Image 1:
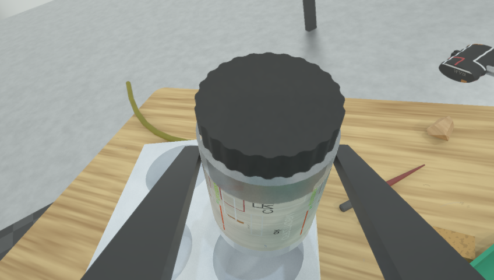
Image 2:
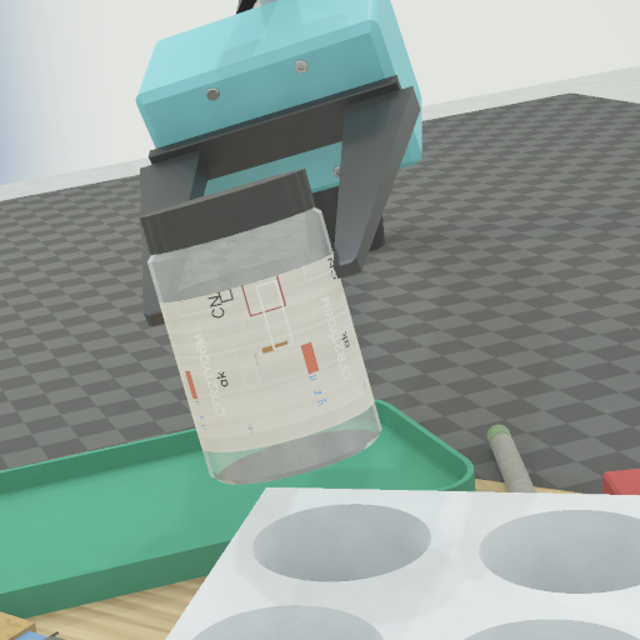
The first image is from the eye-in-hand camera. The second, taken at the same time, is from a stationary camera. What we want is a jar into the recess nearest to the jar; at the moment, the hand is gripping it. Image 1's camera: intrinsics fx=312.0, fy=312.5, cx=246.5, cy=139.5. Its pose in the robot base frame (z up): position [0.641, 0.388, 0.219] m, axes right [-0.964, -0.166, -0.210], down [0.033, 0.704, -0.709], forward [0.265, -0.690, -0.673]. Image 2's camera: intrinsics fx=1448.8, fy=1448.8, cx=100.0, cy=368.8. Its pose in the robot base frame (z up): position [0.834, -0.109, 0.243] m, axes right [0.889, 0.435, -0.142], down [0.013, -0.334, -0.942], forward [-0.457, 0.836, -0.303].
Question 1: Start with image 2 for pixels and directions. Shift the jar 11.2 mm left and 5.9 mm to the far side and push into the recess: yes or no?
No. That move goes the wrong way. Swing the jar's rear end 10° right and 9° to the near side, pivoting on its bottom. Shift the jar 11.2 mm right and 5.9 mm to the far side. Then guide it straight in.

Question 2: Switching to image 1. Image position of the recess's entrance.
(257, 251)

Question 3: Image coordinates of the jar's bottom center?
(263, 208)

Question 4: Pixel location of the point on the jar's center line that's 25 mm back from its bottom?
(264, 186)

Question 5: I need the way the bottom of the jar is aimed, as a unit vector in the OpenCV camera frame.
[0.02, 0.63, 0.78]

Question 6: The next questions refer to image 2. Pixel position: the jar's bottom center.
(296, 456)

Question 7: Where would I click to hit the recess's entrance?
(340, 540)

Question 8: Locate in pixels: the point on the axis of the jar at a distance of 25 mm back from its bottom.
(275, 381)

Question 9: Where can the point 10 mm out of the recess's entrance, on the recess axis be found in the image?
(337, 512)

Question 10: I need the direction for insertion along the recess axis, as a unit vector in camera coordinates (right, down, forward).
[0.14, 0.94, 0.30]

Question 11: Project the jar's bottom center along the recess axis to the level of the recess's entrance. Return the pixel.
(306, 551)

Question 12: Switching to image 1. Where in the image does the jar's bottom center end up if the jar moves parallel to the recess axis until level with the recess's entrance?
(272, 238)
